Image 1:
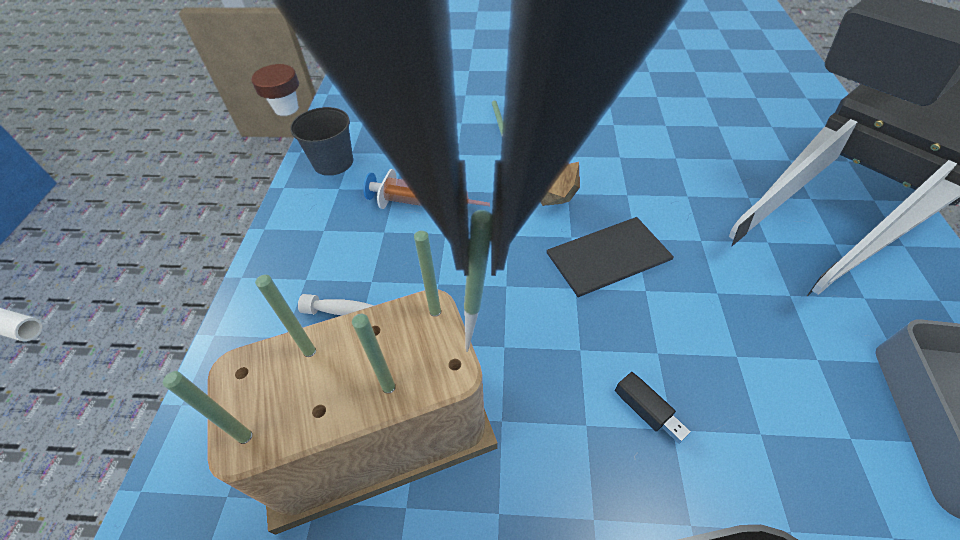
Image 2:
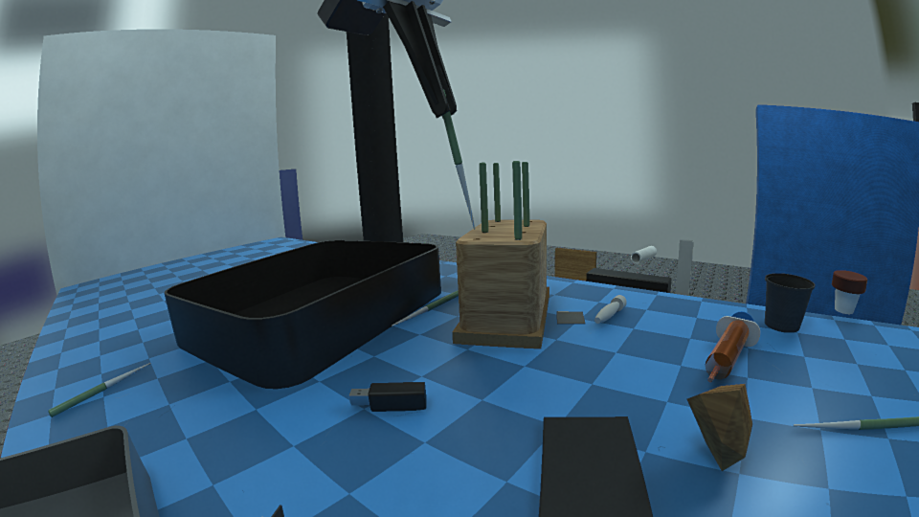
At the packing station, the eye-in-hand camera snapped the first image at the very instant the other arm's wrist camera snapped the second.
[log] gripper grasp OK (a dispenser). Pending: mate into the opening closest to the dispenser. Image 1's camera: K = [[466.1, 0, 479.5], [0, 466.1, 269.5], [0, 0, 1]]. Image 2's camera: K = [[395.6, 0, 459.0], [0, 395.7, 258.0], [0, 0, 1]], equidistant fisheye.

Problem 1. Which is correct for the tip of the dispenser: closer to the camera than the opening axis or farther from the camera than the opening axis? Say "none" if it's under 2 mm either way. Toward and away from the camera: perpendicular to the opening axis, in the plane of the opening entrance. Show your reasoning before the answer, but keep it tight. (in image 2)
Image 2: tip at (474, 229), opening at (476, 239)
Image 1: tip at (467, 351), opening at (454, 364)
Let g be the gap along the axis, d the offset away from image 2's camera, and s the offset to the right in image 2
s ≈ -1.3 mm
In image 2 it looks 7.0 mm out along the axis: 0.98 g + 0.18 d = 7.0
In image 1 it looks 6.1 mm across the axis (right is positive): -0.92 d - 0.4 s = 6.1
Solving: g = 8.3 mm, d = -6.1 mm
So: Closer
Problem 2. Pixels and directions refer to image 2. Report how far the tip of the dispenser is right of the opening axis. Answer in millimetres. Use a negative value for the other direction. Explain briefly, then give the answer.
Tip at (474, 229), opening at (476, 239)
Gap along the axis ≈ 8.2 mm
Pushed straight in, it lands at (475, 240)
Its miss has a component of 1.8 px left
Scale that way ≈ 1.39 px/mm
Offset = 1.8 / 1.39 = 1.3 mm
So: -1.3
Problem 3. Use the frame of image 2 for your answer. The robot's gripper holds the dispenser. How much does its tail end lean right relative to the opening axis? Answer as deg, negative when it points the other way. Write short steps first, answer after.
Tip at (474, 229)
50 mm back along its center line: (457, 160)
If it were straight, that would be at (471, 158)
The difference has a component of 13.9 px left
At about 1.44 px/mm, that's 13.9 / 1.44 = 9.7 mm
Its tail end leans asin(9.7 / 50) = 11° that way, so its tip points right
So: -11
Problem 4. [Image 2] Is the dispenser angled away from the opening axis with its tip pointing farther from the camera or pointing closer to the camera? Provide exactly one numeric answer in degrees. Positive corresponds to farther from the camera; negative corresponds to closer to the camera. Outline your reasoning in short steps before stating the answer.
If it were straight, the dispenser would be seen about 81° from end-on
It's seen about 82° from end-on
Its tail end leans 82 - 81 = 1° farther from the camera, so its tip points closer to the camera
So: -1
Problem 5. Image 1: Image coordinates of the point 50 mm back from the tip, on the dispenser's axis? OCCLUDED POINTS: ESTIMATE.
(472, 304)
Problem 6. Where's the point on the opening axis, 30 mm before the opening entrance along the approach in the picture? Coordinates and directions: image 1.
(449, 330)
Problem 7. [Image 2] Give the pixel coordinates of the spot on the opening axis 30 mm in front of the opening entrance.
(475, 198)
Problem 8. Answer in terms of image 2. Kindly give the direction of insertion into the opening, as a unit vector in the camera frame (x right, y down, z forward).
[0.05, 0.97, 0.22]
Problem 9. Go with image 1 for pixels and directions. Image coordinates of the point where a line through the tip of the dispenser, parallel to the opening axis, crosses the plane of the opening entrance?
(467, 359)
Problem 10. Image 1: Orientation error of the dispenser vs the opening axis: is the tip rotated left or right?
Left
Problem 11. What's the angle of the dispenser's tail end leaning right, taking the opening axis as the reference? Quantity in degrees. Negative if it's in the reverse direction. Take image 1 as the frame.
+4
